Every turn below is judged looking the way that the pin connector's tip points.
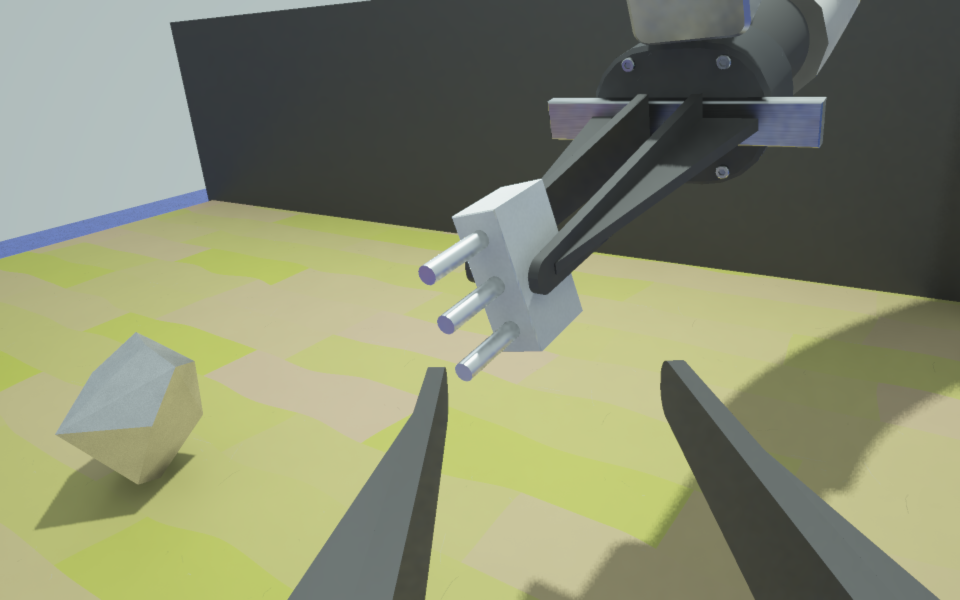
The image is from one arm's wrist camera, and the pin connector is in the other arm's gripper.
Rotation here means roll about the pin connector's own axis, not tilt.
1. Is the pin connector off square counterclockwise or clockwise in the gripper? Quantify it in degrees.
clockwise, 14°
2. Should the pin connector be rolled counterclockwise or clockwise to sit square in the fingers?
counterclockwise
